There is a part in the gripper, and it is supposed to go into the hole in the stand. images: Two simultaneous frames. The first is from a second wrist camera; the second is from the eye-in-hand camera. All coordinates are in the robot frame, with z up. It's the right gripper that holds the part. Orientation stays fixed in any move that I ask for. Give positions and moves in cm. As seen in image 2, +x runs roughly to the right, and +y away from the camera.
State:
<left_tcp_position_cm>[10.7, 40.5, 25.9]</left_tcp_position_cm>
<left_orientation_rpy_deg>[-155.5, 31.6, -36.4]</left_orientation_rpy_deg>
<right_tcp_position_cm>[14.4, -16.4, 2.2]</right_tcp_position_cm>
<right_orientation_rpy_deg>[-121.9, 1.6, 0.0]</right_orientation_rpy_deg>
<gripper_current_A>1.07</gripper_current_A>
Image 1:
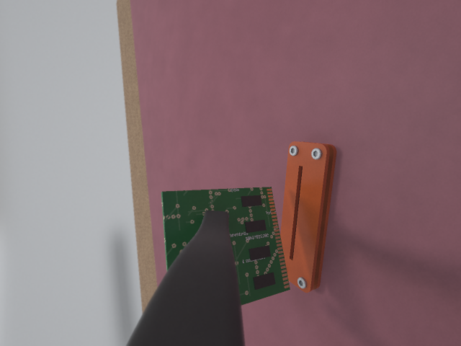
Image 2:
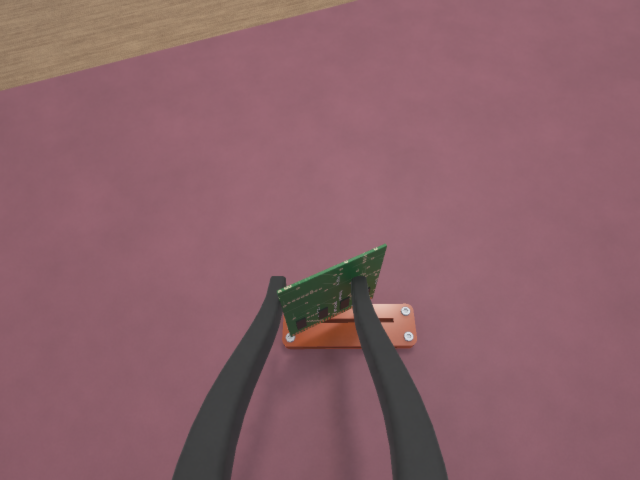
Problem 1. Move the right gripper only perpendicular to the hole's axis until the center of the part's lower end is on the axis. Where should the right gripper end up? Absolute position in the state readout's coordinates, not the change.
[15.5, -16.3, 2.2]

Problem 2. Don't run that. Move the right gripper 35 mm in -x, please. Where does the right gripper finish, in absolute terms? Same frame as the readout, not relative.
[10.9, -16.4, 2.2]
